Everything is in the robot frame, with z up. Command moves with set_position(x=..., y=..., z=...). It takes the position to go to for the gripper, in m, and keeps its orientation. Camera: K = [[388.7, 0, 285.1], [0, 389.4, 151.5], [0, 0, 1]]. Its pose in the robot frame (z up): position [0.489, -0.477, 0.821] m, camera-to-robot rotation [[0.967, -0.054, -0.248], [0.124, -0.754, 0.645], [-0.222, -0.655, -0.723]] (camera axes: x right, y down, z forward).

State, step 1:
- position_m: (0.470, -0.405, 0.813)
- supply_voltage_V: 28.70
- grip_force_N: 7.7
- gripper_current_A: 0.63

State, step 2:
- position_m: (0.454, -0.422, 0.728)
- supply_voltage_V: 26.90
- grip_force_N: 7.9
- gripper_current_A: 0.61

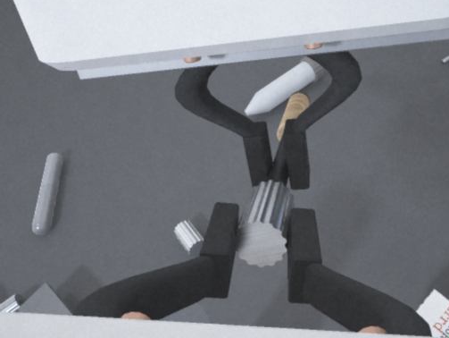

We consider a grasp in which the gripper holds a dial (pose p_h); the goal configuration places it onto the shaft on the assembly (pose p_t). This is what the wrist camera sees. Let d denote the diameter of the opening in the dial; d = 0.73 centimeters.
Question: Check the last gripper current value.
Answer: 0.61 A
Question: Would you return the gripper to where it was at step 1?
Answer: set_position(x=0.470, y=-0.405, z=0.813)
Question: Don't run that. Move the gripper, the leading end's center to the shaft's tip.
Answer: set_position(x=0.453, y=-0.414, z=0.724)
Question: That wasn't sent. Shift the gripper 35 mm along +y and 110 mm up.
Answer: set_position(x=0.454, y=-0.387, z=0.838)
